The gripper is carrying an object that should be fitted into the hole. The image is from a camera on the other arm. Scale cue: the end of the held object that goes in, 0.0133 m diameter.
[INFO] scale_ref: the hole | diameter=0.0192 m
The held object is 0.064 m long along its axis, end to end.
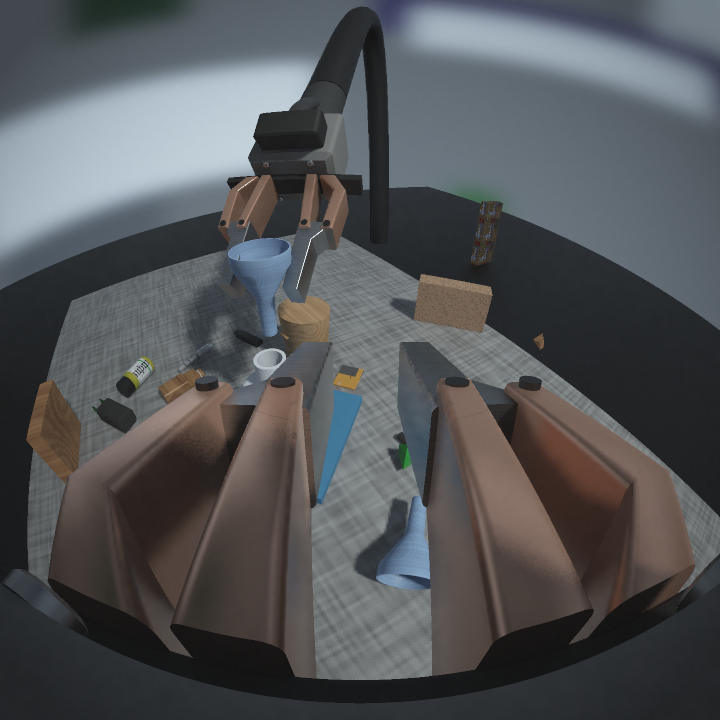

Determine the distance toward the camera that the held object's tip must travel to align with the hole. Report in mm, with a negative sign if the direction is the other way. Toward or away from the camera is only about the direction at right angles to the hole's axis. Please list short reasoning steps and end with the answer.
Lower end at x=270, y=332, hole at x=269, y=358
Gap along the axis ≈ 18.6 mm
Pushed straight in, it lands at x=273, y=352
Its miss has a component of 5.2 px away from the camera
Scale that way ≈ 0.83 px/mm
Offset = 5.2 / 0.83 = 6.3 mm
=> 6.3
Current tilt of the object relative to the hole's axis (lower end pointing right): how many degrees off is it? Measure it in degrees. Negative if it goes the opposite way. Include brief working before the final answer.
Lower end at x=270, y=332
50 mm back along its center line: x=261, y=268
If it were straight, that would be at x=261, y=268
The difference has a component of 0.1 px left
At about 1.56 px/mm, that's 0.1 / 1.56 = 0.1 mm
Its upper end leans asin(0.1 / 50) = 0° that way
=> 0
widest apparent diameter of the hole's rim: 26 px
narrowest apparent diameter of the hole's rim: 16 px
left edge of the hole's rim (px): x=256, y=360
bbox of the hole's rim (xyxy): [256, 350, 282, 367]
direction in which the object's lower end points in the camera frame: [-0.03, 0.77, 0.64]
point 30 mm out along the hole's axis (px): x=263, y=324
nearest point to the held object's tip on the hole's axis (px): x=266, y=338
